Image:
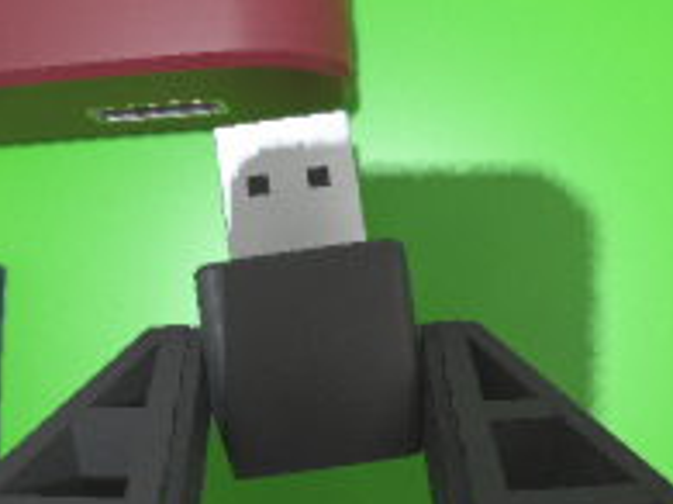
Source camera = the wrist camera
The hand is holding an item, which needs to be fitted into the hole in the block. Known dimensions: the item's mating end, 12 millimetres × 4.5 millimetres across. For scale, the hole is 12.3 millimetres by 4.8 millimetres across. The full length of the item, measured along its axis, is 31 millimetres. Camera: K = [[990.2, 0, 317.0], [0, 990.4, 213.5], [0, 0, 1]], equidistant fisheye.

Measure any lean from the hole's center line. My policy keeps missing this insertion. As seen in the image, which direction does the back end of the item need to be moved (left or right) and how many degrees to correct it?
Left, 5 degrees
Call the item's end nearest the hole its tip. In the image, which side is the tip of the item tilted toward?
Left
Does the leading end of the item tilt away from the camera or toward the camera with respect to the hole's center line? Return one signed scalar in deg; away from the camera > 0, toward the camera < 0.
1
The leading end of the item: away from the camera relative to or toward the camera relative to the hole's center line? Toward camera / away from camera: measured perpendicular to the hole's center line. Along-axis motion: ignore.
toward
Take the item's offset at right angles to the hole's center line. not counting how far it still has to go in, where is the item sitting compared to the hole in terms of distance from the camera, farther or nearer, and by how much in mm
nearer, 8.2 mm
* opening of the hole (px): (158, 111)
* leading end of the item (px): (280, 123)
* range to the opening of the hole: 9.8 cm
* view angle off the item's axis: 77 degrees
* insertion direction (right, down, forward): [-0.05, -0.99, 0.11]
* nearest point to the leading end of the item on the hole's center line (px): (158, 145)
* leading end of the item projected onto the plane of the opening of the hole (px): (278, 86)
